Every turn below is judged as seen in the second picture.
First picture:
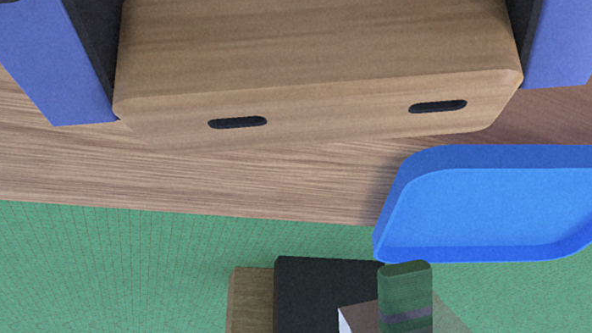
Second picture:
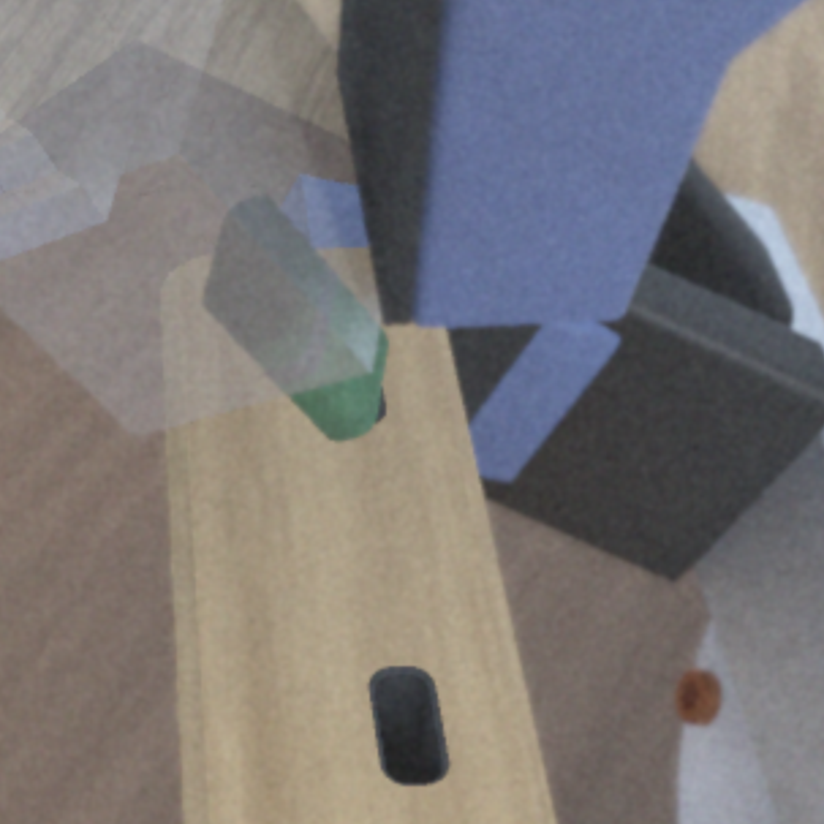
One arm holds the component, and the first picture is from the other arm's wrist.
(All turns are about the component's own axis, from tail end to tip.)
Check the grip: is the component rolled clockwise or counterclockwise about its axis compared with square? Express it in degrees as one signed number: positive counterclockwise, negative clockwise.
-17
